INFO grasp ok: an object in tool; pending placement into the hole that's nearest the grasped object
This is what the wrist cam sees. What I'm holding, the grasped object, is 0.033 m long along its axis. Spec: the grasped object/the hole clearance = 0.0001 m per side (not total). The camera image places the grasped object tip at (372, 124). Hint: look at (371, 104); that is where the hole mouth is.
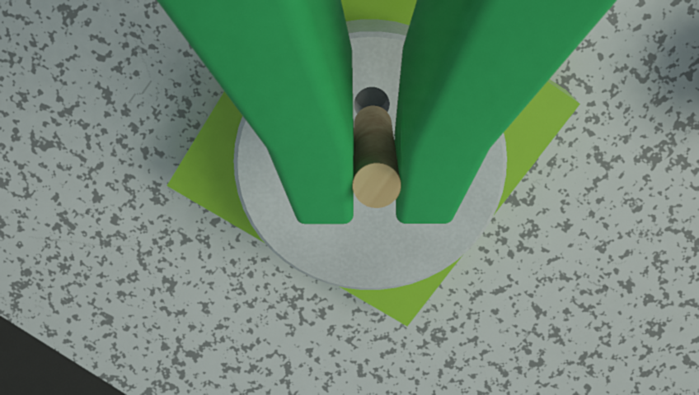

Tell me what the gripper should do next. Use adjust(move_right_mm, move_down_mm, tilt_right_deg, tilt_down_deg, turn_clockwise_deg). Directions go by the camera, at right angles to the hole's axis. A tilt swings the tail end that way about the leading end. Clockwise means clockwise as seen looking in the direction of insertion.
adjust(0.1, 0.0, 0, 0, 0)

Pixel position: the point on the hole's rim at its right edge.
(389, 104)

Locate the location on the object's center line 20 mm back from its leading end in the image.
(374, 157)

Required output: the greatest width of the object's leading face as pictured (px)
38

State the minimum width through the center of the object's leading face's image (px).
36

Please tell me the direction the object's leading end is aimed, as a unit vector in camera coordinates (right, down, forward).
[0.01, -0.36, 0.93]

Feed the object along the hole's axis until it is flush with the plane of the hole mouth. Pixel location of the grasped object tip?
(371, 104)
